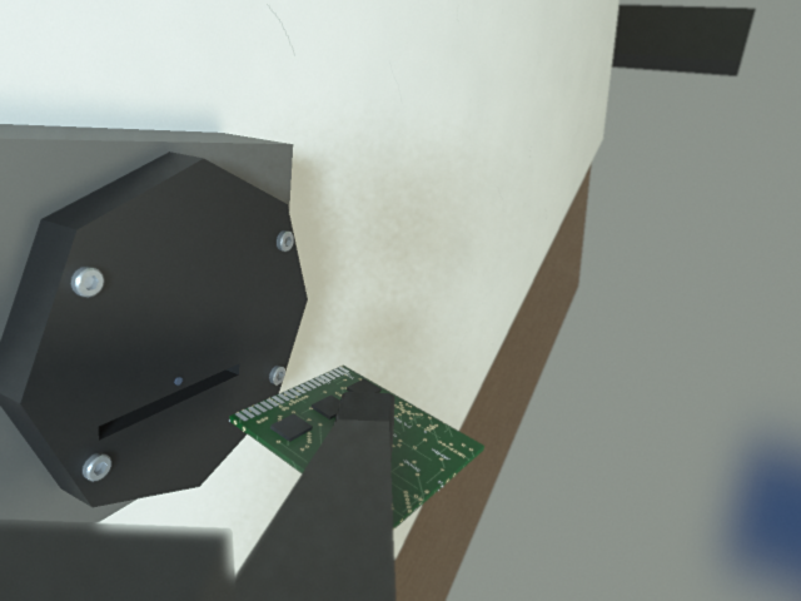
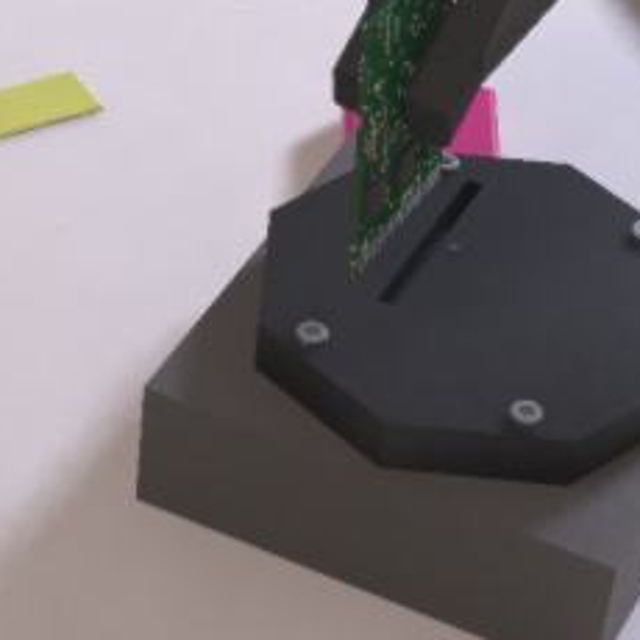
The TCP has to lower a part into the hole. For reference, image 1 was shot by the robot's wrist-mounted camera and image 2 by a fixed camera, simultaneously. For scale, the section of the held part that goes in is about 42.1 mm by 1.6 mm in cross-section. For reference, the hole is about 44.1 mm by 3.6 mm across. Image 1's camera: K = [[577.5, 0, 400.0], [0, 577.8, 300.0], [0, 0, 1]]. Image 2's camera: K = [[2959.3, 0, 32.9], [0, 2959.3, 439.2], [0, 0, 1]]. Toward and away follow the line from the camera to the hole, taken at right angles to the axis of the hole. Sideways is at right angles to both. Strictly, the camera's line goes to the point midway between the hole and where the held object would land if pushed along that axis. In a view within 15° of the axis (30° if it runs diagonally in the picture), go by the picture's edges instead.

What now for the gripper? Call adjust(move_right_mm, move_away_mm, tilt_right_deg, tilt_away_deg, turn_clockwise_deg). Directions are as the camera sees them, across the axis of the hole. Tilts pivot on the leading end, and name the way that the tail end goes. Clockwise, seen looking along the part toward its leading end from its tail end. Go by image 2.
adjust(7.2, 20.8, 4, -9, 2)
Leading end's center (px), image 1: (291, 389)
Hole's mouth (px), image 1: (177, 397)
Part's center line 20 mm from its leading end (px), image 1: (346, 424)
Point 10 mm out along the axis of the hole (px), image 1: (207, 409)
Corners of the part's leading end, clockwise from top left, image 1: (230, 415), (342, 364), (341, 369), (229, 420)
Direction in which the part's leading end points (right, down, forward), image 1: [-0.79, -0.37, 0.48]
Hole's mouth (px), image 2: (431, 241)
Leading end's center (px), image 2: (395, 225)
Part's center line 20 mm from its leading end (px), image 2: (402, 128)
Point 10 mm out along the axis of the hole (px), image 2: (437, 200)
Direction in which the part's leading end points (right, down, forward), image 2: [0.01, 0.84, 0.54]
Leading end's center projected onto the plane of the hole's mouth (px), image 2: (384, 302)
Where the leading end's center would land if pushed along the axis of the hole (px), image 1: (239, 369)

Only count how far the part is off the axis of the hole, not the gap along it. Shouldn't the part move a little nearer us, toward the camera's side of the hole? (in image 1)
Yes
